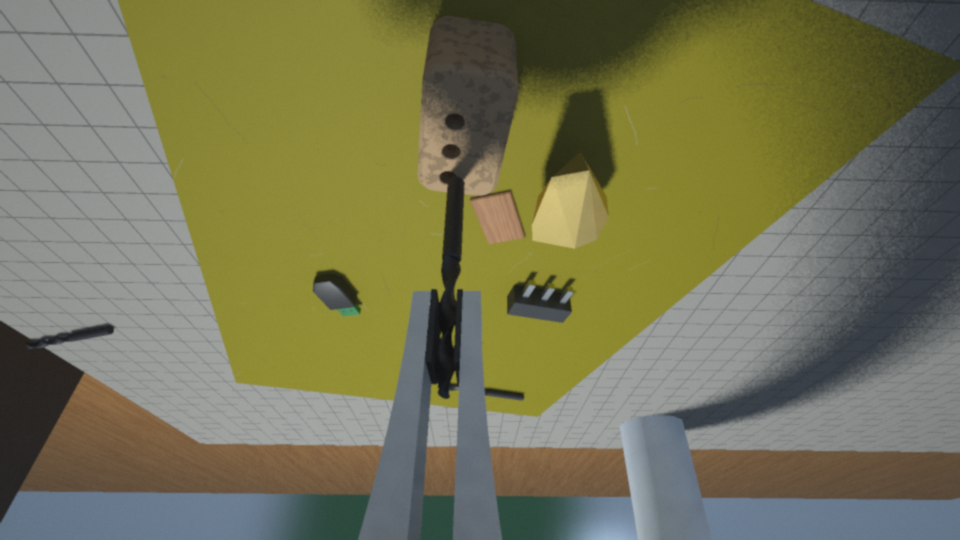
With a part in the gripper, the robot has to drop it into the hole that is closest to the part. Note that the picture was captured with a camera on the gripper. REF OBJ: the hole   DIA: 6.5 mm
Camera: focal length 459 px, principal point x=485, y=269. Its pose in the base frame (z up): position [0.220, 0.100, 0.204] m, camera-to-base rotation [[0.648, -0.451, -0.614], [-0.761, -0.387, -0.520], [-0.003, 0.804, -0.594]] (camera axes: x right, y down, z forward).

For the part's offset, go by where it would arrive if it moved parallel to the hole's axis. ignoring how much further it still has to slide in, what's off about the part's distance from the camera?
it's too close
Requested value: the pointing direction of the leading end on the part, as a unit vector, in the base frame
[0.00, 0.00, -1.00]
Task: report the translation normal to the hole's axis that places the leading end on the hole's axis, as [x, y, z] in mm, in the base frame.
[-2.7, 1.9, 0.0]
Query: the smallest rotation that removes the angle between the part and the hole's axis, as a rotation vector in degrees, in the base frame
[0, 0, 0]
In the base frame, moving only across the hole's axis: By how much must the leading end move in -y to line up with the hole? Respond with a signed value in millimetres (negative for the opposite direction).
-2
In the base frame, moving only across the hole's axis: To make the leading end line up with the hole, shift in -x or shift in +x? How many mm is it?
3 mm -x
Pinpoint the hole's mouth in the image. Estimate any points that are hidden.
x=448, y=178
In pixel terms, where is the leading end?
x=456, y=182
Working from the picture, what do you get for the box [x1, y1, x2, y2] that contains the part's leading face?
[449, 176, 463, 187]
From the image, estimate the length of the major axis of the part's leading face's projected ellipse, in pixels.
14
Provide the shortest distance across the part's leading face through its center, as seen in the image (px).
10
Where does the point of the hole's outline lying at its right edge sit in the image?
x=456, y=179
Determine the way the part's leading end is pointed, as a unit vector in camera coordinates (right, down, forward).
[0.00, -0.80, 0.59]
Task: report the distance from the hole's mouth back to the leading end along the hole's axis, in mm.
3
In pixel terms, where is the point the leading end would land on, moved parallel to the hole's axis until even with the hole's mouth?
x=456, y=176
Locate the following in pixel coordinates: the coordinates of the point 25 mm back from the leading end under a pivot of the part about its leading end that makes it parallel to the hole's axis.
x=453, y=234
